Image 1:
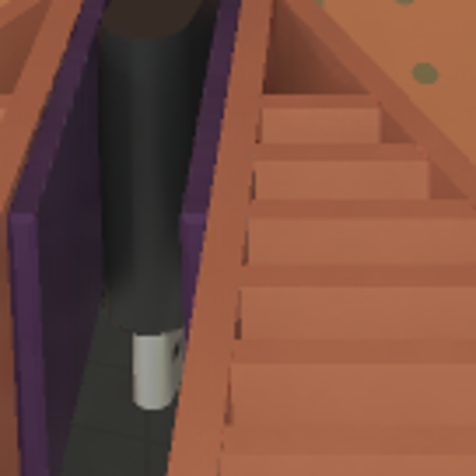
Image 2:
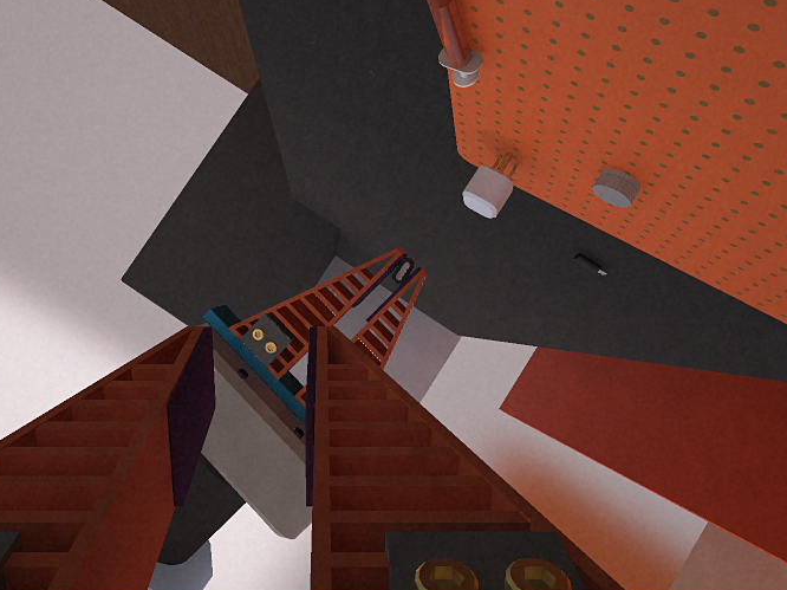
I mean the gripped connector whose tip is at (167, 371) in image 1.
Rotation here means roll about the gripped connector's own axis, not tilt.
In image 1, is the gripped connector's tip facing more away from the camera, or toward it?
away

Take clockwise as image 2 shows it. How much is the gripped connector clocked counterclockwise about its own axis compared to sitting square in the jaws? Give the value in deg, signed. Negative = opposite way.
+12

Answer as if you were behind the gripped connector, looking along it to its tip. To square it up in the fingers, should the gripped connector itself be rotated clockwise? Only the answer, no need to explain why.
no
